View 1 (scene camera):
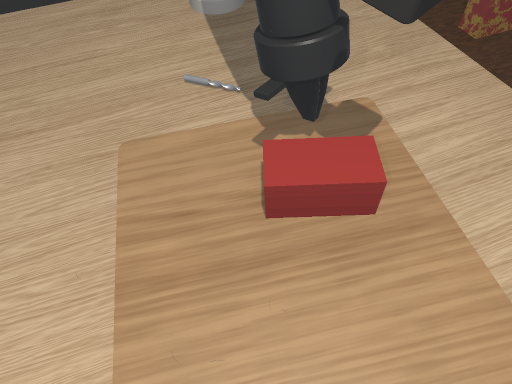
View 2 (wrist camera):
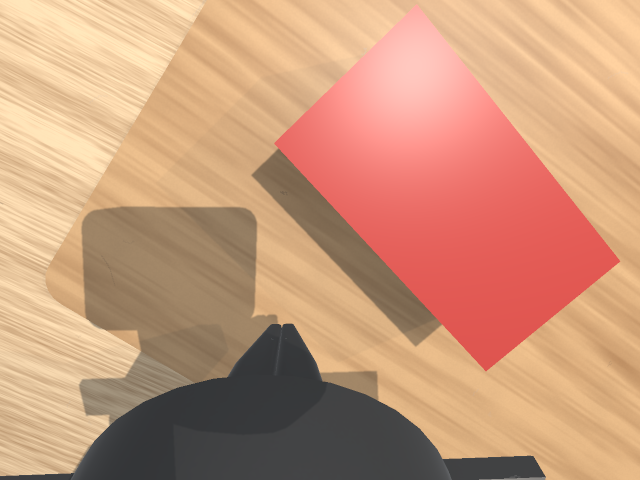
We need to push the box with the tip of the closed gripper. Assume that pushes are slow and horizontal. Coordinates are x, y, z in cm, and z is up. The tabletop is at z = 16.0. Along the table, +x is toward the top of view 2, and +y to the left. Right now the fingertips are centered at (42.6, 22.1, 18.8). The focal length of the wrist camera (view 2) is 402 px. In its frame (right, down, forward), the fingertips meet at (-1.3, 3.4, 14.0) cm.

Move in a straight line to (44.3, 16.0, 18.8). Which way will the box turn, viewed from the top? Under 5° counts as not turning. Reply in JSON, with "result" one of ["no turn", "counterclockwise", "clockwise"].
{"result": "counterclockwise"}

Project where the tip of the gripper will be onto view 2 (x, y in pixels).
(458, 292)

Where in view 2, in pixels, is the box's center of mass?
(431, 197)

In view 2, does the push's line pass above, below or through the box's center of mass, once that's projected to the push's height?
Below it

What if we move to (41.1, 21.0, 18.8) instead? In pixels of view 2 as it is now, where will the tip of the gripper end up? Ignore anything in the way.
(315, 378)

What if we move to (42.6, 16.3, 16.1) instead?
(424, 308)

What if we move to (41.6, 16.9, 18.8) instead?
(428, 363)

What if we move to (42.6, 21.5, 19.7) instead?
(300, 350)

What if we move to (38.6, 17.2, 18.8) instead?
(416, 437)
